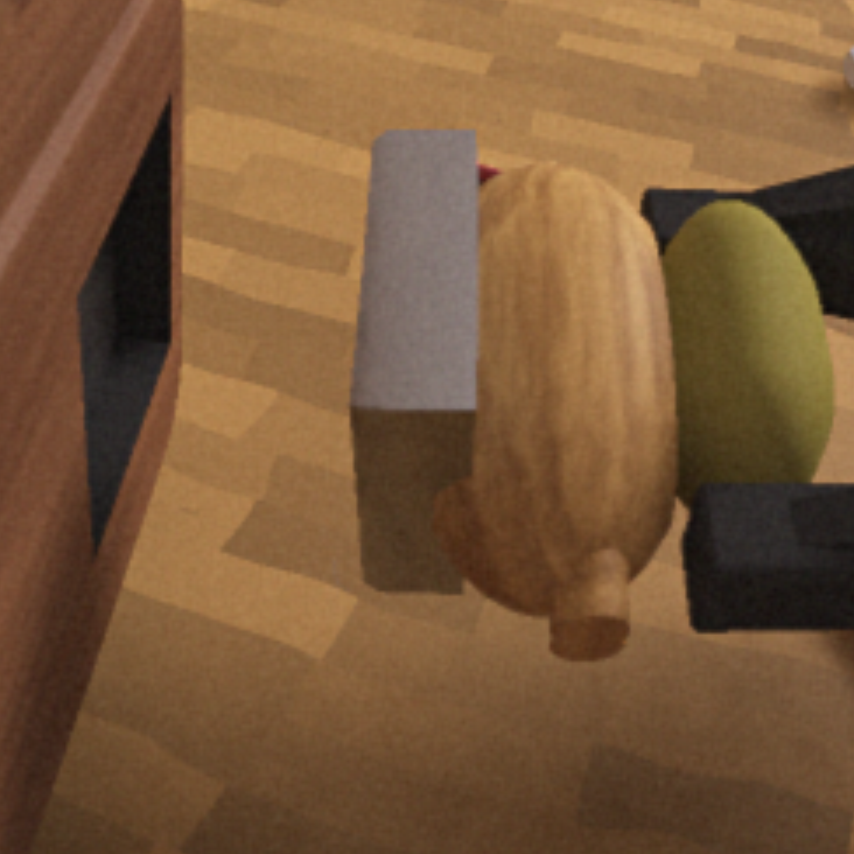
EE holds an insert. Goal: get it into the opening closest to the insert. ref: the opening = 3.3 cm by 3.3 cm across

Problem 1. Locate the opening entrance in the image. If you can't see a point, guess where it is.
[132, 325]

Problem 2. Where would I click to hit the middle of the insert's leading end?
[369, 366]

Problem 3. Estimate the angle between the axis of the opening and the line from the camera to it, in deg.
79 deg

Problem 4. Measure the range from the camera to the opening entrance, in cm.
11.9 cm

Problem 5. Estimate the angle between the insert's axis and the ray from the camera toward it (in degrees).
86 deg

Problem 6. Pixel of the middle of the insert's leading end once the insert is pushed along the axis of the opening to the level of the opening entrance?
[126, 332]

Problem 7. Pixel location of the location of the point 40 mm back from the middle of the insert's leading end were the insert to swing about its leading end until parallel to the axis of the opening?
[787, 408]

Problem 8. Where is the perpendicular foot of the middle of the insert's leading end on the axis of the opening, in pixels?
[370, 357]

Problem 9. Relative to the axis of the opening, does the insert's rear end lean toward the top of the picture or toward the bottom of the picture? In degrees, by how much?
Up, 6 deg

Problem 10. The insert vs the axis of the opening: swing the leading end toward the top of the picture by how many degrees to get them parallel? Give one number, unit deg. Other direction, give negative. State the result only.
6

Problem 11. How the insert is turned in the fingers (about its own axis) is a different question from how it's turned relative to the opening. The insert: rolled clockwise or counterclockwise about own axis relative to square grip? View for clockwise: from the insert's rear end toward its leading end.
Counterclockwise

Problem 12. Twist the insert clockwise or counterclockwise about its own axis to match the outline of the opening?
Clockwise

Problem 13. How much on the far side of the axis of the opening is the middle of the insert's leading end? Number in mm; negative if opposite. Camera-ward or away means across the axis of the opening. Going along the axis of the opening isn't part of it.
-2.4

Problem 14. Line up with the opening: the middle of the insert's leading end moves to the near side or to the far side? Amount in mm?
Far side, 2.4 mm

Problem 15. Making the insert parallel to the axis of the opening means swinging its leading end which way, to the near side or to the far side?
Near side

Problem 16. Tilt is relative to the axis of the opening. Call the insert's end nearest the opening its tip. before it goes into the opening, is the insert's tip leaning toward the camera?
no
